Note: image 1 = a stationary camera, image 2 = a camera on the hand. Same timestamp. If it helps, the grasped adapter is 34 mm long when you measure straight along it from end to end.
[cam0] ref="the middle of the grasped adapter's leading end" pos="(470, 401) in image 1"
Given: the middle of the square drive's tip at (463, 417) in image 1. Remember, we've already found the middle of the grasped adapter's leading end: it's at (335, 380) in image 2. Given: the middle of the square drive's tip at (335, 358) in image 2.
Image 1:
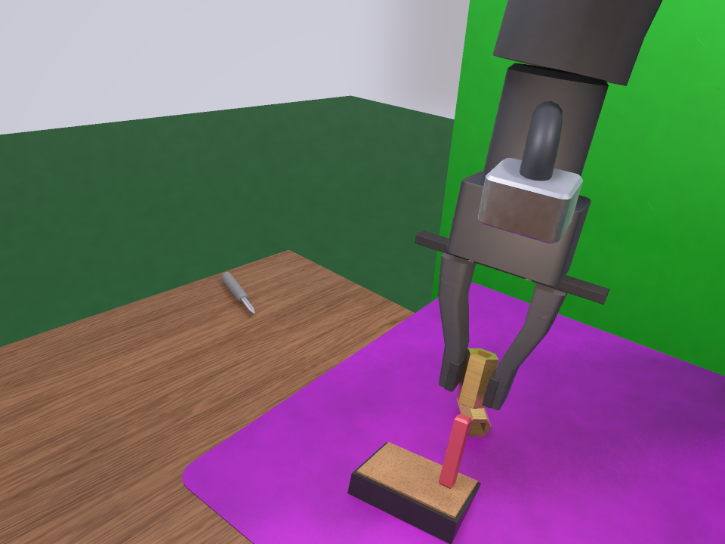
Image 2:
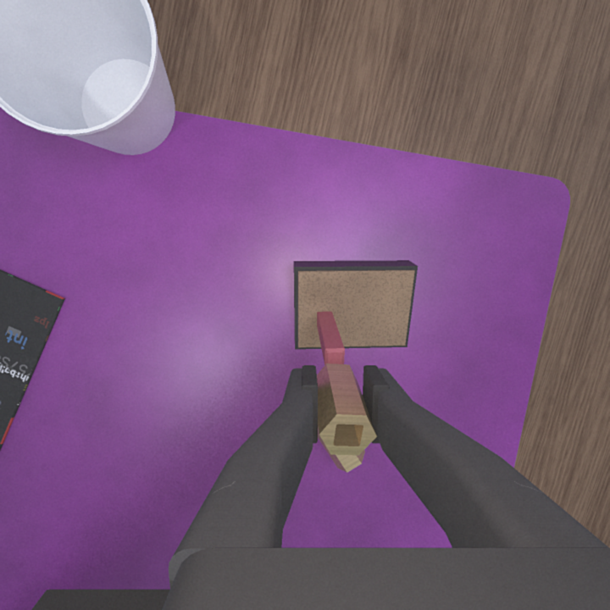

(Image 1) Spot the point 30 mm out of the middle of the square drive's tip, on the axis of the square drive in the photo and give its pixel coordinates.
(474, 375)

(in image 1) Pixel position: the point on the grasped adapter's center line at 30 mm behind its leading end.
(481, 359)

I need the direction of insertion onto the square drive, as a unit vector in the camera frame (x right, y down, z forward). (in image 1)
[-0.19, 0.96, 0.22]

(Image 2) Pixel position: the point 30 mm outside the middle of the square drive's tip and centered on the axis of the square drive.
(345, 397)

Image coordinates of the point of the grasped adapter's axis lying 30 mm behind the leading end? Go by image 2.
(346, 427)

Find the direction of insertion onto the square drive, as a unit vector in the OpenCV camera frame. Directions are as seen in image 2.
[-0.05, -0.36, 0.93]

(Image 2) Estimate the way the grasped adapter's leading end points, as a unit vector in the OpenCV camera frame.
[-0.05, -0.36, 0.93]

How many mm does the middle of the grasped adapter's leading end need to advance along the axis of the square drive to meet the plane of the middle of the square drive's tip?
9.3 mm

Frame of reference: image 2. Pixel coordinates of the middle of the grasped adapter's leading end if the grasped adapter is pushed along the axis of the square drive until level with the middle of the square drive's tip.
(332, 369)

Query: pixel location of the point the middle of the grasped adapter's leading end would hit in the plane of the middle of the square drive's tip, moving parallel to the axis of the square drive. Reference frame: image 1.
(467, 414)

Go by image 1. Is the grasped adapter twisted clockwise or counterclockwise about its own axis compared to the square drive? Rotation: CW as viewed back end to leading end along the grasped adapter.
Clockwise

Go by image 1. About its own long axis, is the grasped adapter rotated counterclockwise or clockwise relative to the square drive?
Clockwise

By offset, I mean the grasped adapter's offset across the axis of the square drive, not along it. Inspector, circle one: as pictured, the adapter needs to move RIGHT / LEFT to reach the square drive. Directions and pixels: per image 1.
Left

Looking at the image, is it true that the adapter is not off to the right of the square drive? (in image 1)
No

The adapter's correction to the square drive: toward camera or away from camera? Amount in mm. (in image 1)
Toward camera, 5.9 mm.

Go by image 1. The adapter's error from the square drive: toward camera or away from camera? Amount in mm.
Away from camera, 5.9 mm.

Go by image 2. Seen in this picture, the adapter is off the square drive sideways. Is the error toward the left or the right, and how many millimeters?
Toward the left, 2.4 mm

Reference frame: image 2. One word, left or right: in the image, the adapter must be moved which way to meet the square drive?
right
